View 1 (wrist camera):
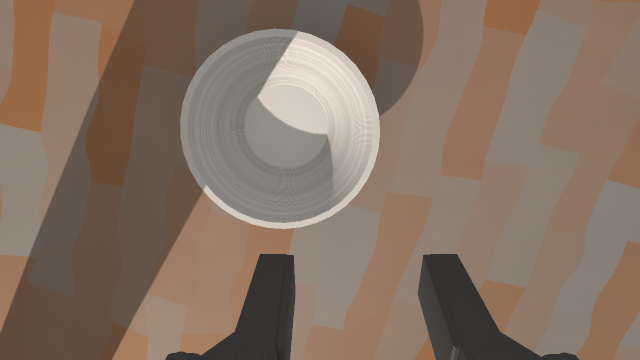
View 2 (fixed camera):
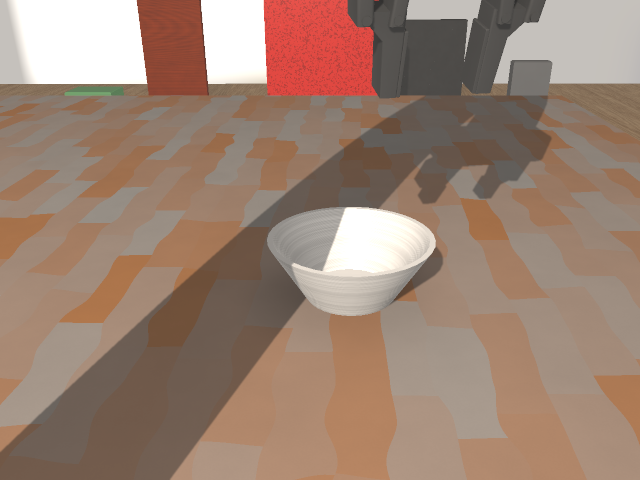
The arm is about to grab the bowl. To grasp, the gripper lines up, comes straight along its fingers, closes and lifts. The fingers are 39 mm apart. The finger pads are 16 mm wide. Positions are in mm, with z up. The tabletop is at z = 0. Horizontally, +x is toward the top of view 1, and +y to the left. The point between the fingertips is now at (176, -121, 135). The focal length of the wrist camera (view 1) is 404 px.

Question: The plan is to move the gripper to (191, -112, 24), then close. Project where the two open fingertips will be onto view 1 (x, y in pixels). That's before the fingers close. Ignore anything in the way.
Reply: (293, 159) and (361, 159)

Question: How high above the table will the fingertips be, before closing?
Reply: 24 mm

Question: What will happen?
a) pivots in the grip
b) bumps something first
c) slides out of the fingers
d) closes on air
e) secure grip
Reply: b

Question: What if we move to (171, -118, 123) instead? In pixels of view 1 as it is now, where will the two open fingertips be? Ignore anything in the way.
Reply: (290, 272) and (404, 272)

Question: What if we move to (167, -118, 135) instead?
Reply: (287, 300) and (410, 300)

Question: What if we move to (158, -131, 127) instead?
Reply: (328, 309) and (442, 310)

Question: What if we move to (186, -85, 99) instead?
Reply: (210, 206) and (308, 205)

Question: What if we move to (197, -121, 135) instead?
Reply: (293, 210) and (424, 210)

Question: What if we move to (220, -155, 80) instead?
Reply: (384, 116) and (478, 115)

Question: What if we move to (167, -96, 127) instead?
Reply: (222, 285) and (338, 285)

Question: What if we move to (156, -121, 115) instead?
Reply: (299, 297) and (404, 297)
